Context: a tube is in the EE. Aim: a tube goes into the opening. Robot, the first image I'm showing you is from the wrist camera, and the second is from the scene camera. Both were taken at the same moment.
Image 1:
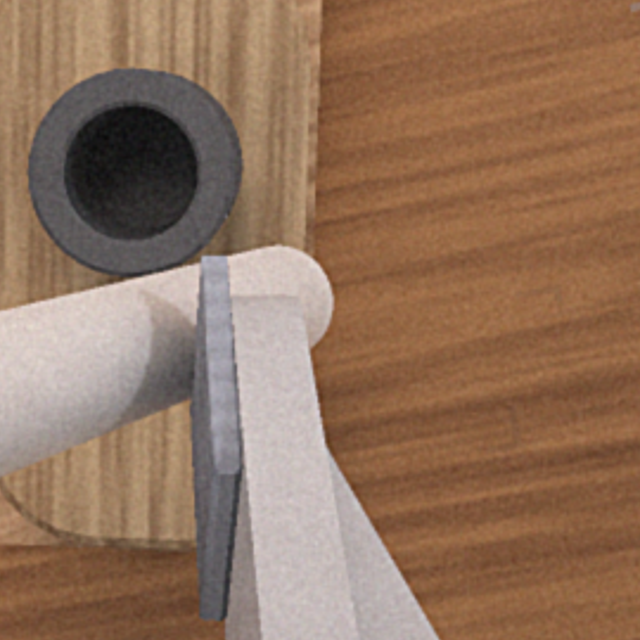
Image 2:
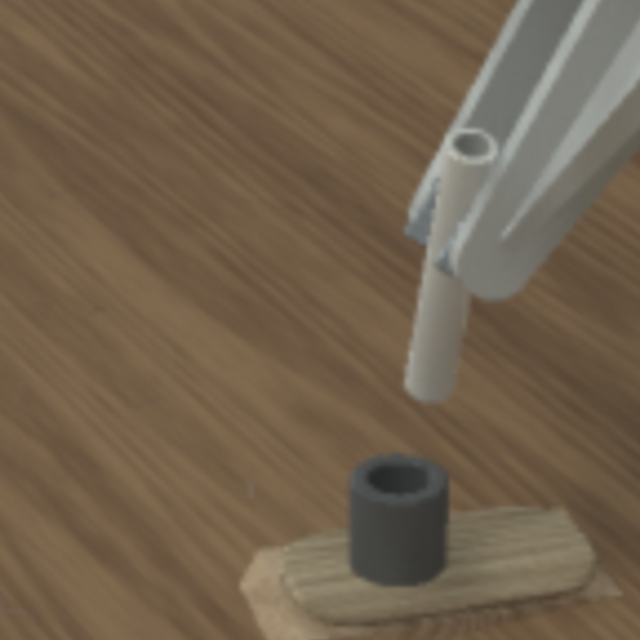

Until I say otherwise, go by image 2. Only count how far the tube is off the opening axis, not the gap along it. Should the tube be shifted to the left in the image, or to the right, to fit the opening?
It should be shifted to the left.
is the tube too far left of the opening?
no
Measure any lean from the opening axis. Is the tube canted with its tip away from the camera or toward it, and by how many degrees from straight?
Tip away from the camera, 17°
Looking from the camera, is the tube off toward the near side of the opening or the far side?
Far side
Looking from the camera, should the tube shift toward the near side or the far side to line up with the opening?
Near side
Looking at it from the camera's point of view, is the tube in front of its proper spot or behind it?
behind
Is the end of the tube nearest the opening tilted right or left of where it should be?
left
